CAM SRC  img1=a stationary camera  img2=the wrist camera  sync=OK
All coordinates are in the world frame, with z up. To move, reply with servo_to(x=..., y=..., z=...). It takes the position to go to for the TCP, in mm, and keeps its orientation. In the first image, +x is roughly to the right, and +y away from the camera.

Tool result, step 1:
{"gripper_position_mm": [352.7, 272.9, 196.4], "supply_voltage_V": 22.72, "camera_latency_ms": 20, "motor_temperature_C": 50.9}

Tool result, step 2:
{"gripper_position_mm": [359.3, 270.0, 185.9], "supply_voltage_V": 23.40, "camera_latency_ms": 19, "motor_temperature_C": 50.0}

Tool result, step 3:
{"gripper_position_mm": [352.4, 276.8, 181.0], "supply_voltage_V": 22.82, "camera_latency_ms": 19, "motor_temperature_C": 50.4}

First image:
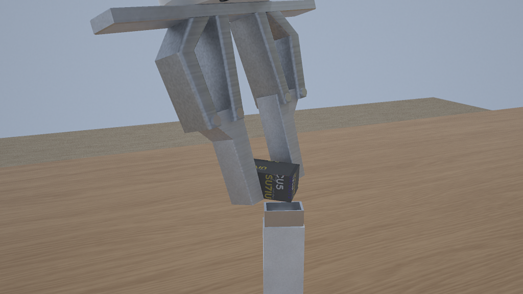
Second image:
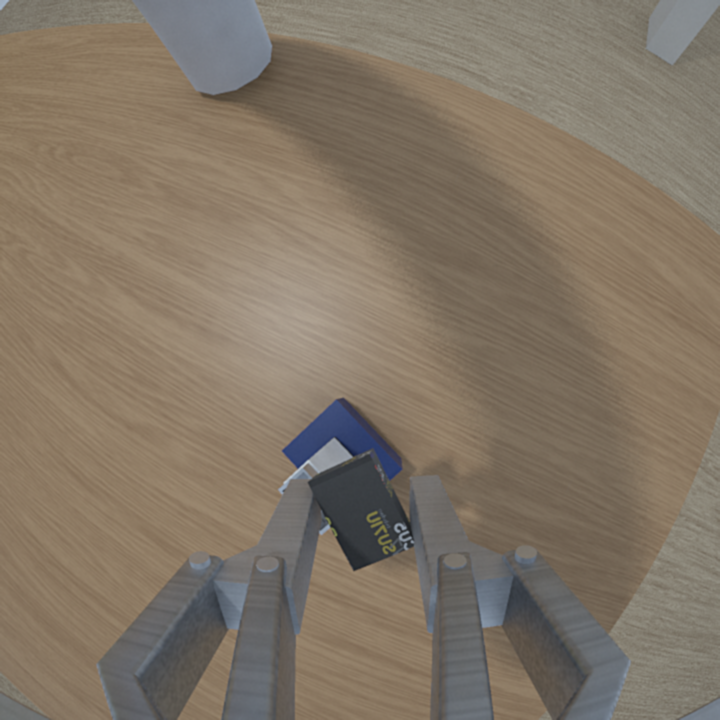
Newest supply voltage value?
22.82 V
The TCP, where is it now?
[352.4, 276.8, 181.0]
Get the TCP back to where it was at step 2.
servo_to(x=359.3, y=270.0, z=185.9)
